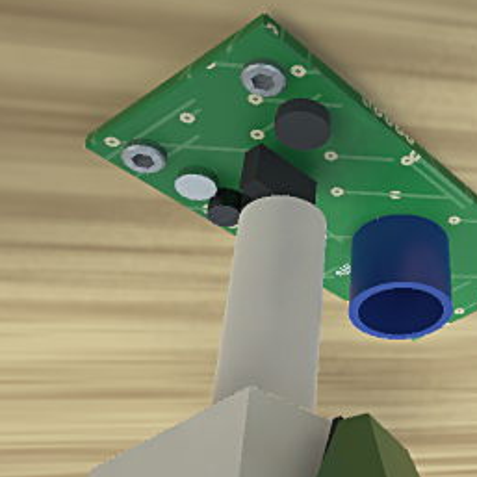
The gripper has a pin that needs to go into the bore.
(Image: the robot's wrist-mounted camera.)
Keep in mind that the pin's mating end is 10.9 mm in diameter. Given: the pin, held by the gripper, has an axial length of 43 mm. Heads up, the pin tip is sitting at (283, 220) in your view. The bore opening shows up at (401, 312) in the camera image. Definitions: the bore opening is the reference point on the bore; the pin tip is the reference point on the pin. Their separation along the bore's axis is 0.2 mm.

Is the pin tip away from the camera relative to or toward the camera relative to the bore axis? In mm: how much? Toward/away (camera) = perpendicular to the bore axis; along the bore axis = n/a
21.5 mm toward

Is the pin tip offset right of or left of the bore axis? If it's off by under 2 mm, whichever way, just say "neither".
left

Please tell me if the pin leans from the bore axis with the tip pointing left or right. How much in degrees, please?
1 degree left

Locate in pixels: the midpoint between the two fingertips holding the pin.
(258, 459)

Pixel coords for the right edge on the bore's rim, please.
(443, 312)

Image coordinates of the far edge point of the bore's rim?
(398, 334)

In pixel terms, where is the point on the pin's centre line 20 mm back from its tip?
(270, 351)

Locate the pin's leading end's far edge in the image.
(284, 244)

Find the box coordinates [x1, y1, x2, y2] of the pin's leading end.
[243, 195, 322, 244]

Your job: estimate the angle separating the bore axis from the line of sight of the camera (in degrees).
56

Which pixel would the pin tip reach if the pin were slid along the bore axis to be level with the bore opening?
(283, 219)

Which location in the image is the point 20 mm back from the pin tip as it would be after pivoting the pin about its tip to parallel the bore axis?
(267, 352)
